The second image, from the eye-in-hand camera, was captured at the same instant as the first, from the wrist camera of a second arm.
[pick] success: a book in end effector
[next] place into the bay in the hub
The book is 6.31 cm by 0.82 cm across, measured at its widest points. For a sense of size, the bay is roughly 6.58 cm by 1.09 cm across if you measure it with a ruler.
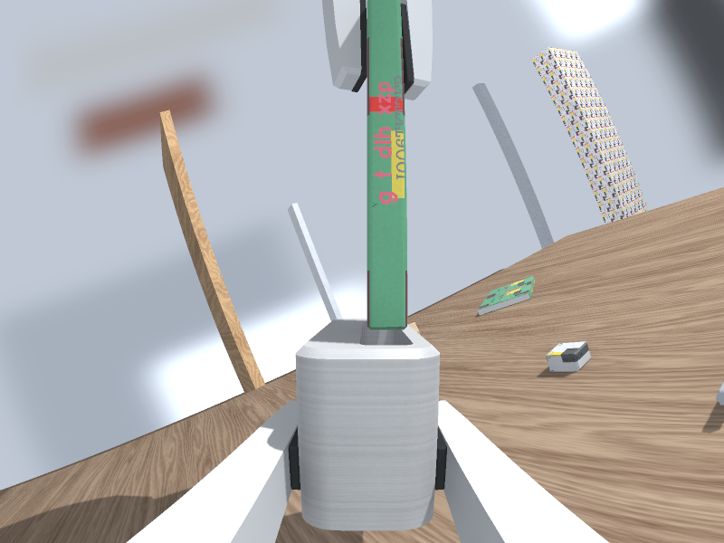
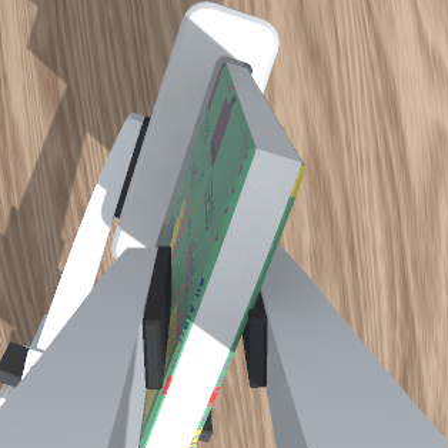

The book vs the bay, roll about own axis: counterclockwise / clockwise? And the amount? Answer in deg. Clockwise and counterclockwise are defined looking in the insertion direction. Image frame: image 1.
0°
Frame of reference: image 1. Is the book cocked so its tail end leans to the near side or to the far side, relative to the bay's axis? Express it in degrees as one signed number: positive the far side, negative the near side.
0
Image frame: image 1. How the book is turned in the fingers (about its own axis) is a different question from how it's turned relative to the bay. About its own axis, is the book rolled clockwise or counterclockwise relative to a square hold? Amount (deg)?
Clockwise, 19°
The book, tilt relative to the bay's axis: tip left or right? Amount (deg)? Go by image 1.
0°
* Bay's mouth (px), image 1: (381, 329)
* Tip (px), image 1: (382, 319)
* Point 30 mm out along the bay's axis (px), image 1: (381, 222)
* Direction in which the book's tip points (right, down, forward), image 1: [0.00, 1.00, -0.03]
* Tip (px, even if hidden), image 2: (201, 168)
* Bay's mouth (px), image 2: (201, 166)
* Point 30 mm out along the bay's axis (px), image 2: (201, 198)
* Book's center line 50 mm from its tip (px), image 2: (202, 232)
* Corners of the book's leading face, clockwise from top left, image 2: (224, 62), (247, 69), (180, 265), (159, 259)
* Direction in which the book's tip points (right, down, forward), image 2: [-0.02, -0.12, 0.99]
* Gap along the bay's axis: 3 mm
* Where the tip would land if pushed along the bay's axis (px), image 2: (201, 165)
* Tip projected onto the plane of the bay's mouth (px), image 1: (382, 329)
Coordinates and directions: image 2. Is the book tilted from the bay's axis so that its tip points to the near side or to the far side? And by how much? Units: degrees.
0°
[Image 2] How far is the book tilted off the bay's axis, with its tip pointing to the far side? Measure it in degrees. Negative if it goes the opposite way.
0
